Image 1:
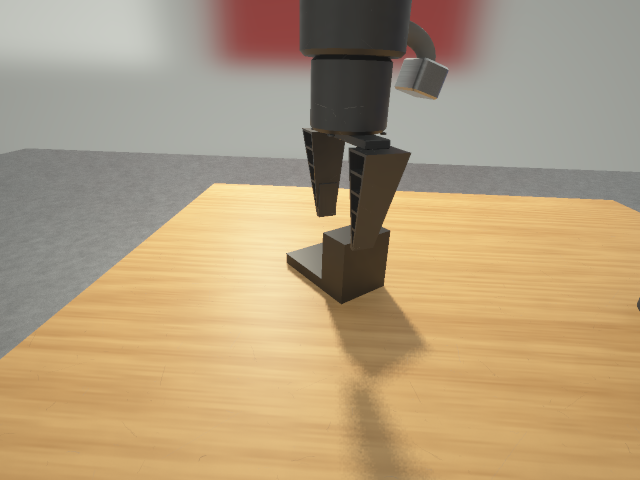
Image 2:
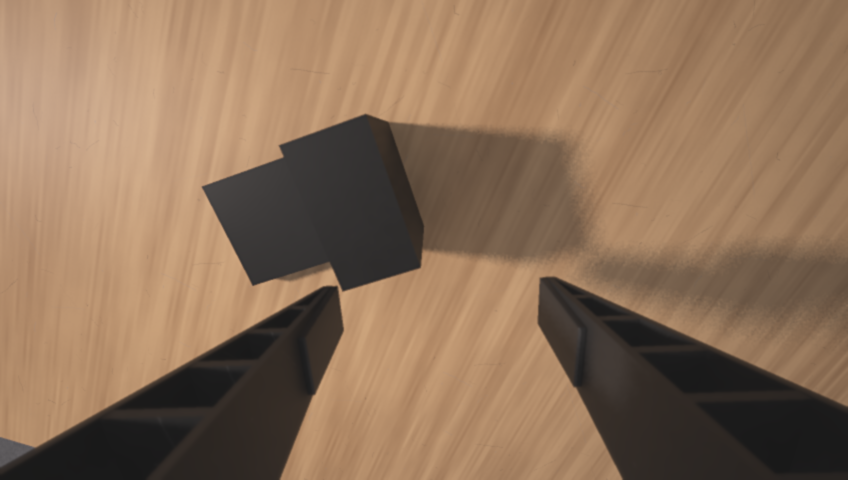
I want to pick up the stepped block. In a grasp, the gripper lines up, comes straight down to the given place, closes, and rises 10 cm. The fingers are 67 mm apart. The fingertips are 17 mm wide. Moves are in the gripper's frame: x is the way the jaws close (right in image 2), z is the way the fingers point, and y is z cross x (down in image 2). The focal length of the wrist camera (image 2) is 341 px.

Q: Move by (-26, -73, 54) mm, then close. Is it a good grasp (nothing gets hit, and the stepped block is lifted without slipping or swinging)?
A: No.
